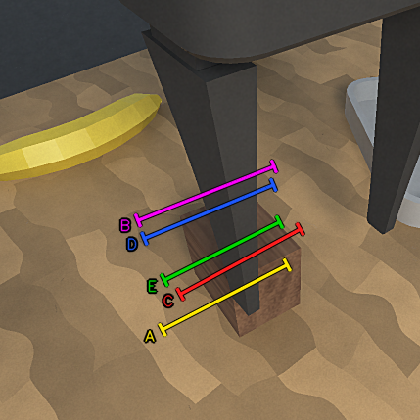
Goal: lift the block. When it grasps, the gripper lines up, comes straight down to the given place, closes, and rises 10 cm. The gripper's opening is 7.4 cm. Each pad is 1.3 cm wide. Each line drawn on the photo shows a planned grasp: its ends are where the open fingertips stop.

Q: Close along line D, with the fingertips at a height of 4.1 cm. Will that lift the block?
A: Yes.
